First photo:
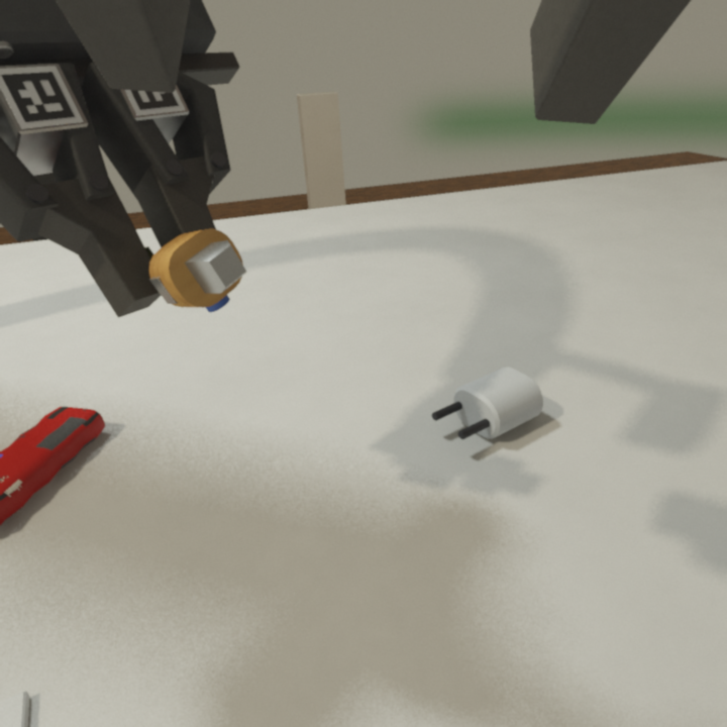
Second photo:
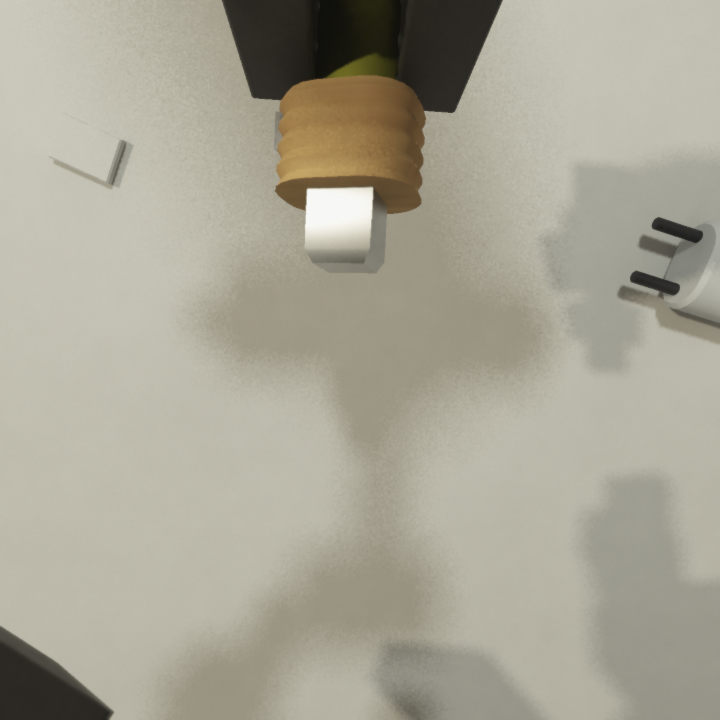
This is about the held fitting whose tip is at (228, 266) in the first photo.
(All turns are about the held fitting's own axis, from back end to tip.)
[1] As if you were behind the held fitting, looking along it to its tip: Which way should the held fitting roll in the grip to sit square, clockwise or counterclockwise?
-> counterclockwise
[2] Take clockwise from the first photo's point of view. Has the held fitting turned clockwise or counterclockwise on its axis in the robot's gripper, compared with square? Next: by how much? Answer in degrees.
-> 17 degrees counterclockwise
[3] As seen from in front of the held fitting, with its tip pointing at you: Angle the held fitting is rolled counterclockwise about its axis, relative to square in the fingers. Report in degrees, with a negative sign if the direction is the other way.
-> 17
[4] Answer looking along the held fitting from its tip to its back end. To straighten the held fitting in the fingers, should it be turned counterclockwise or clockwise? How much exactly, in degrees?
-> 17 degrees clockwise
